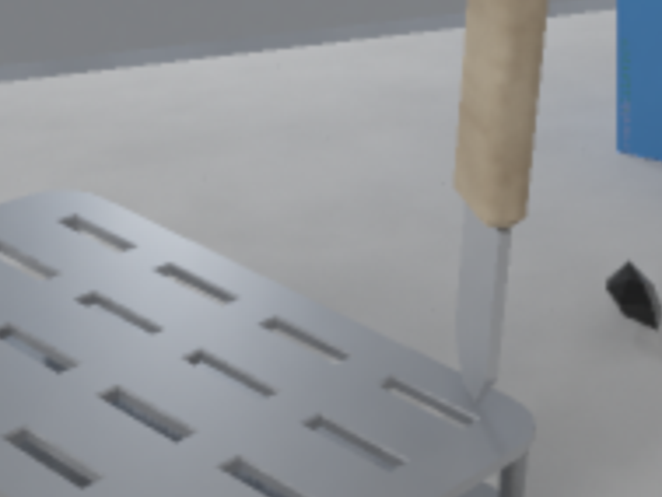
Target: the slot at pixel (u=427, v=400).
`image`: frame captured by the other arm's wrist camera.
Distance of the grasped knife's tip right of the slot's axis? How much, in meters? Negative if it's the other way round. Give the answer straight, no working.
0.0083

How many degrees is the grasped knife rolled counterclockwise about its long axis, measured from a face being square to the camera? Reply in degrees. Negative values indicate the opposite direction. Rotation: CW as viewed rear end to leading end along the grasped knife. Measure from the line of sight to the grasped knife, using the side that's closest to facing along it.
20.2

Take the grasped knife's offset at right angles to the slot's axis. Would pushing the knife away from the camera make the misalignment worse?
Yes

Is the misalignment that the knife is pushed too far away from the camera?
Yes

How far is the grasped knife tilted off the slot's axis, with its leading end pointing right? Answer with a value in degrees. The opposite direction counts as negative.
-1.1

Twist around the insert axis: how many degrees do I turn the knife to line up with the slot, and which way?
32.0°, counterclockwise

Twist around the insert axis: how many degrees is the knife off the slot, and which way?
32.0°, clockwise

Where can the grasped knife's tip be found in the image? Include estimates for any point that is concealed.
[472, 392]

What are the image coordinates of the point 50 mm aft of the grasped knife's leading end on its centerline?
[494, 139]

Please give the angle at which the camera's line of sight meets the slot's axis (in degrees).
57.9°

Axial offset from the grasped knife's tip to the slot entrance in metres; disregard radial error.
0.0010 m

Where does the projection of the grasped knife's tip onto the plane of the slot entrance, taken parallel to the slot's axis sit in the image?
[471, 396]

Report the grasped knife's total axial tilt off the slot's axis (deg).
2.7°
